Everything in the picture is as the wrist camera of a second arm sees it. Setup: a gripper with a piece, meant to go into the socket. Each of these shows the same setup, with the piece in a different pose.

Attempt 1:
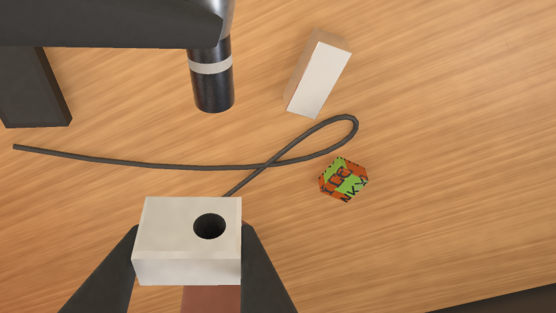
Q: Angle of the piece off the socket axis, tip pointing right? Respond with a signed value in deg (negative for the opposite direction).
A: 3
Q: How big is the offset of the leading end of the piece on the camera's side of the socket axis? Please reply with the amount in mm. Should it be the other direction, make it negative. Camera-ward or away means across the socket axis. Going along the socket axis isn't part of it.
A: 4
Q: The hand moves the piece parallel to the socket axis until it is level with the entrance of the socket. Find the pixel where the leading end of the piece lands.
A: [222, 236]

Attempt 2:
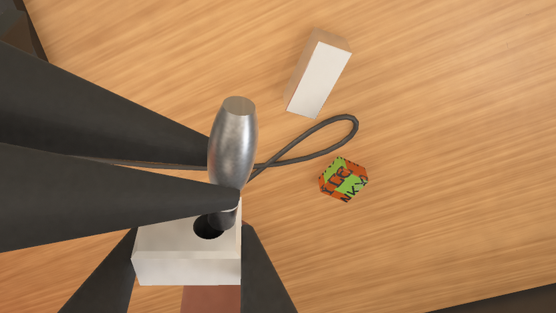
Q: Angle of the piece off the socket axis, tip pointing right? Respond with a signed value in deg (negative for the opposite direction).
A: -7
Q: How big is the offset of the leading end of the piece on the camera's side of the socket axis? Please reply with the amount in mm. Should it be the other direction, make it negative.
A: -1
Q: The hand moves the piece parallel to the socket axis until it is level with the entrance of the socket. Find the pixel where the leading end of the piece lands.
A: [221, 221]

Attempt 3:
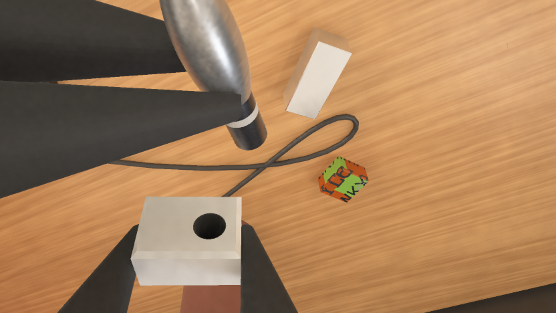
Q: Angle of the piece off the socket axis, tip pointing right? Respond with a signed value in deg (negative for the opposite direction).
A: 17
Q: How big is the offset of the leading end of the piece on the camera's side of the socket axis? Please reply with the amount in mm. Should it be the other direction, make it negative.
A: -1
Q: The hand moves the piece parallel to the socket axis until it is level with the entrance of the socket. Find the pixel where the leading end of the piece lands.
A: [248, 221]
